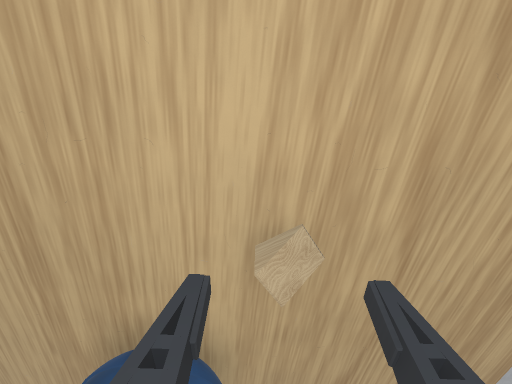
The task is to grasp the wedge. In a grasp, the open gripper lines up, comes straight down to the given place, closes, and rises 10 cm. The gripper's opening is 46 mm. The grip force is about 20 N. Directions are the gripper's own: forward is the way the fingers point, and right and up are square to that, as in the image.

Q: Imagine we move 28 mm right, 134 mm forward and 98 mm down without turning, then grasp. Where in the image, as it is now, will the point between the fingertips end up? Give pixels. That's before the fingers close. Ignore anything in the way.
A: [299, 246]

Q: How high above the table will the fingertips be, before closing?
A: 14 mm

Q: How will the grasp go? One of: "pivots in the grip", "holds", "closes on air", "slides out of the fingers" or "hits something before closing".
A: hits something before closing

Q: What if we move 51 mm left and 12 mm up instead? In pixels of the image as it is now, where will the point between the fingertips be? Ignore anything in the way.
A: [106, 248]

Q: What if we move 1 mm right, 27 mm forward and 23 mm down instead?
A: [280, 275]

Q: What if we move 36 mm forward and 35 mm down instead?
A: [275, 279]

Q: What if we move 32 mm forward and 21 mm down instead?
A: [278, 262]

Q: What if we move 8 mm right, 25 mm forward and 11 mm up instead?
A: [307, 209]

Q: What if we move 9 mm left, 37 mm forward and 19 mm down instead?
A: [257, 251]

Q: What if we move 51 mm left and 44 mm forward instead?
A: [161, 202]
